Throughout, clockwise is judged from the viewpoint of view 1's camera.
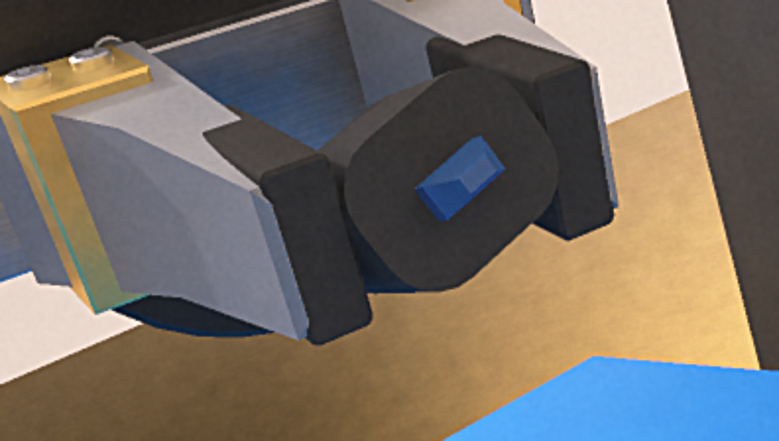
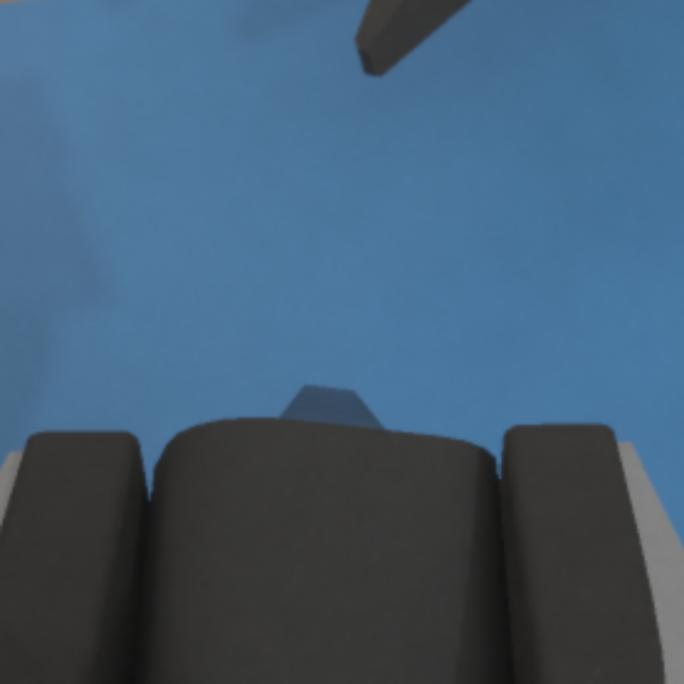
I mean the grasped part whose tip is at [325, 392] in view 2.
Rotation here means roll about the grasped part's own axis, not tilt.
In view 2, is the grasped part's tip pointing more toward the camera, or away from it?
away
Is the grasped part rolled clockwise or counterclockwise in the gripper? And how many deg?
19 degrees counterclockwise
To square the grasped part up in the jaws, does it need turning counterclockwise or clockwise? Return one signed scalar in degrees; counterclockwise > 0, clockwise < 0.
-19
